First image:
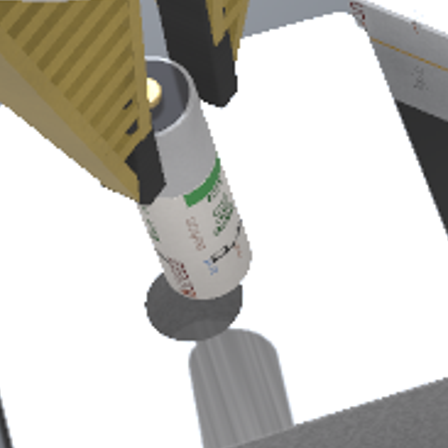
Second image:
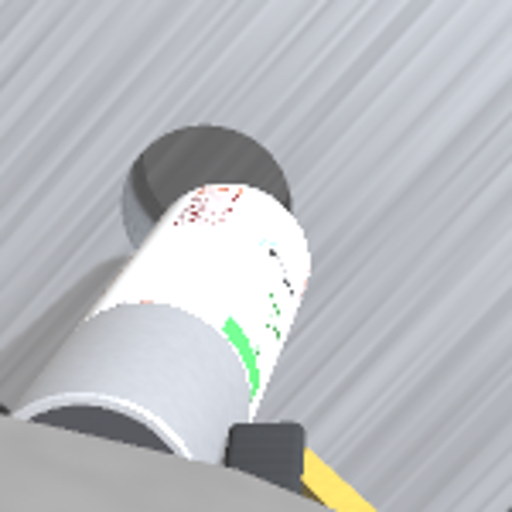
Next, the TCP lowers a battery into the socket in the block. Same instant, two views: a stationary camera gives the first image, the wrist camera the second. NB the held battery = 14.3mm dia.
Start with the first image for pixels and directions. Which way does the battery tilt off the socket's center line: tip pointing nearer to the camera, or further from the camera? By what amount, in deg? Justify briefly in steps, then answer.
Tip at (208, 260)
30 mm back along its center line: (172, 166)
If it were straight, that would be at (184, 150)
The difference has a component of 11.7 px nearer to the camera
At about 5.28 px/mm, that's 11.7 / 5.28 = 2.2 mm
Its rear end leans asin(2.2 / 30) = 4° that way, so its tip points further from the camera
So: Further, 4°

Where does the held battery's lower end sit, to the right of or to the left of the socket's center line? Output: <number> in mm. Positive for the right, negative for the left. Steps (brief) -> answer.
Tip at (208, 260), socket at (194, 300)
Gap along the axis ≈ 9.4 mm
Pushed straight in, it lands at (215, 292)
Its miss has a component of 21.8 px to the right
Scale that way ≈ 6.26 px/mm
Offset = 21.8 / 6.26 = 3.5 mm
So: 3.5

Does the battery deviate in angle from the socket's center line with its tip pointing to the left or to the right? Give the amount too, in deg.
Right, 4°
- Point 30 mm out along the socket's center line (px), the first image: (170, 194)
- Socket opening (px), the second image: (206, 208)
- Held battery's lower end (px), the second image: (229, 260)
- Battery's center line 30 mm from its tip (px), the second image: (158, 384)
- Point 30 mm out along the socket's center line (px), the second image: (176, 314)
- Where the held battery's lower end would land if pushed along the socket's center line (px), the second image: (236, 230)
